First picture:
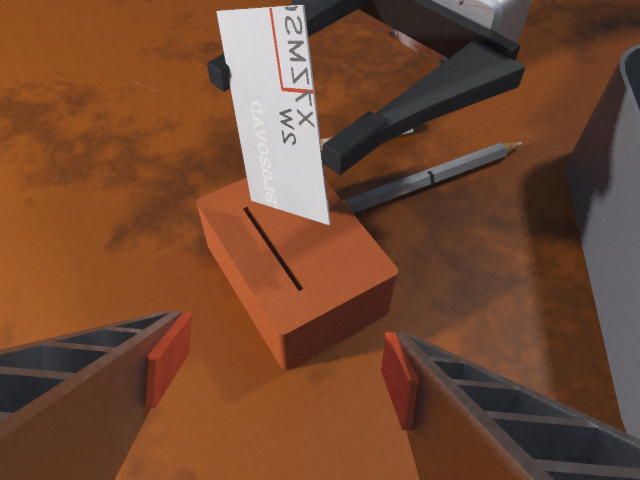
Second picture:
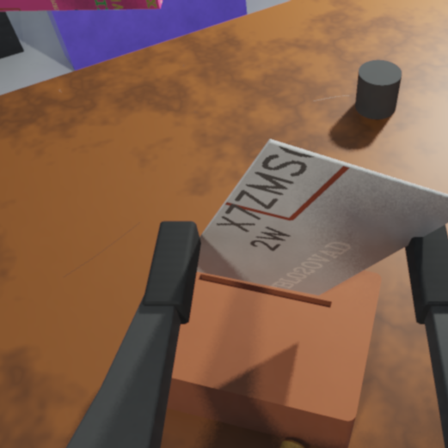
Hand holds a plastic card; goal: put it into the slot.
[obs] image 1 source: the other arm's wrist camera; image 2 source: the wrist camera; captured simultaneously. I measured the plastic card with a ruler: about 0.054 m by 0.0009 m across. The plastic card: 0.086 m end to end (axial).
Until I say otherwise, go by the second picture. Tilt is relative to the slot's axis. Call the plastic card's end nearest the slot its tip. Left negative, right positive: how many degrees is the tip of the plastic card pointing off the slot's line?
-22°
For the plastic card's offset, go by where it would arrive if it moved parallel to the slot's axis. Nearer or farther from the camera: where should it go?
farther
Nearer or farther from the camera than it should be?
nearer
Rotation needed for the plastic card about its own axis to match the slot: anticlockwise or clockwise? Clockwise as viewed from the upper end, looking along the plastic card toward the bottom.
Clockwise
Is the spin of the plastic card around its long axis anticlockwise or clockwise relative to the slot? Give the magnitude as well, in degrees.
14 degrees anticlockwise
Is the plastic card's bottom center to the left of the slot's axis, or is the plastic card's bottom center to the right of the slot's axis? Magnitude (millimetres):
4.0 mm left
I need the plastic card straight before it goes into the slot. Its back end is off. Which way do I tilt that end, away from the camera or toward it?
Away from the camera.
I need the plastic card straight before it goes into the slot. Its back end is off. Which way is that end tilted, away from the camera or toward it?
Toward the camera.
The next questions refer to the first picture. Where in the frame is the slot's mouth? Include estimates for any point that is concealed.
[271, 246]
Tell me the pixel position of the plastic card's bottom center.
[288, 211]
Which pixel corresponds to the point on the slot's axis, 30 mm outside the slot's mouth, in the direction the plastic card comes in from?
[267, 206]
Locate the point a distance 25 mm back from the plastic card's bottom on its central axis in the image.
[280, 159]
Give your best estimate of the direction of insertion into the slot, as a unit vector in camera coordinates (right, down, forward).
[-0.01, 0.59, 0.81]
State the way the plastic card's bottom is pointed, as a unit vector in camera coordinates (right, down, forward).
[0.12, 0.90, 0.43]
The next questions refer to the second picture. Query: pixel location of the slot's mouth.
[263, 290]
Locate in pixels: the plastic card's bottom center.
[252, 281]
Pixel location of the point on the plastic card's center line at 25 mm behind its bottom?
[278, 260]
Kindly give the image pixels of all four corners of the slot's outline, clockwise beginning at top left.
[200, 273], [331, 301], [330, 307], [198, 279]
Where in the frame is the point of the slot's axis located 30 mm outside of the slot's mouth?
[258, 245]
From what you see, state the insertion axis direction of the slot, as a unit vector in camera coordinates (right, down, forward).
[0.00, 0.61, 0.79]
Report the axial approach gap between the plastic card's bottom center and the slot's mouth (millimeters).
20.5
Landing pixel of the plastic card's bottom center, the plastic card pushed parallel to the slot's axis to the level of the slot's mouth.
[256, 310]
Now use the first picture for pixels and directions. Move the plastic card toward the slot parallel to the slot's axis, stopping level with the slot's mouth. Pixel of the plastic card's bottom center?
[289, 238]
